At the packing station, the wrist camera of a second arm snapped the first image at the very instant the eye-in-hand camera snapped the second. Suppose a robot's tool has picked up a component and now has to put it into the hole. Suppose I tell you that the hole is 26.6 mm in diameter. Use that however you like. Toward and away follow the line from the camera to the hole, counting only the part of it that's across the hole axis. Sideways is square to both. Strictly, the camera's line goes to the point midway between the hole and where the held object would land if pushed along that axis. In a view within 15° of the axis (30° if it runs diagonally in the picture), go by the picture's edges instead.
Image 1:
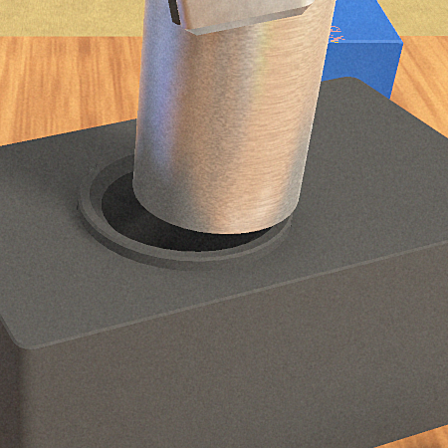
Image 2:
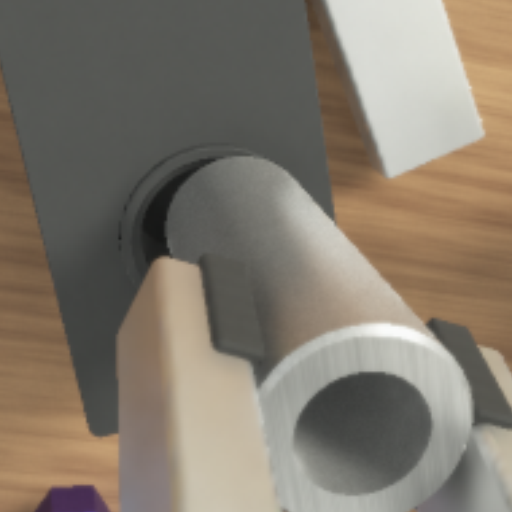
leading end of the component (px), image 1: (214, 187)
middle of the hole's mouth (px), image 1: (183, 196)
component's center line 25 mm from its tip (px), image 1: (233, 39)
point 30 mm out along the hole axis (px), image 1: (203, 20)
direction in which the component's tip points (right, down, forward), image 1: [0.04, 0.80, 0.60]
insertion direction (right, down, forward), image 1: [0.03, 0.80, 0.60]
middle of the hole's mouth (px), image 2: (214, 237)
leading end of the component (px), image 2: (237, 225)
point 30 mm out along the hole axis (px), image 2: (261, 325)
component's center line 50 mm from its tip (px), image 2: (345, 406)
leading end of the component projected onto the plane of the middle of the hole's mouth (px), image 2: (233, 217)
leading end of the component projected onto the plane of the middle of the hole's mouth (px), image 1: (212, 204)
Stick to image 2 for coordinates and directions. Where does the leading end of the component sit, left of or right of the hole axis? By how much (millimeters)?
right, 5 mm
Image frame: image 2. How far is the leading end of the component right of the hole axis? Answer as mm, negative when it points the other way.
5
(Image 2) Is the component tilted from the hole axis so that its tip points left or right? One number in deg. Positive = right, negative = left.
0
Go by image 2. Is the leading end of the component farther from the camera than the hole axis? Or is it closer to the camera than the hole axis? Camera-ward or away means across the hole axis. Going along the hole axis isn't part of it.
closer
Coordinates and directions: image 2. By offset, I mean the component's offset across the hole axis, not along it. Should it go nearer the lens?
No
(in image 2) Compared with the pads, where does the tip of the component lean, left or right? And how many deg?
0 deg
